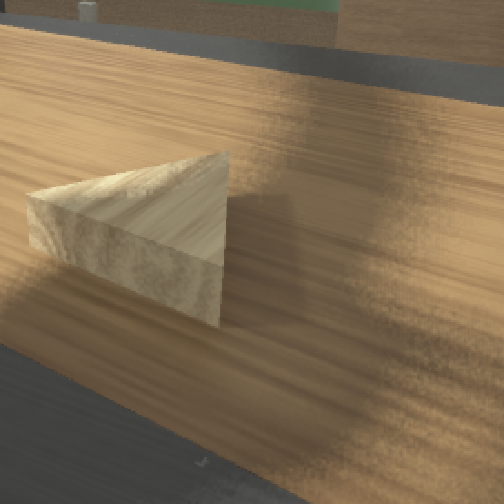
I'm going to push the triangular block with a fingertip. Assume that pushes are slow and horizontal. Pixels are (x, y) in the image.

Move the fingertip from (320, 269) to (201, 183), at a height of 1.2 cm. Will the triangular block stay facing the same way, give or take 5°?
No
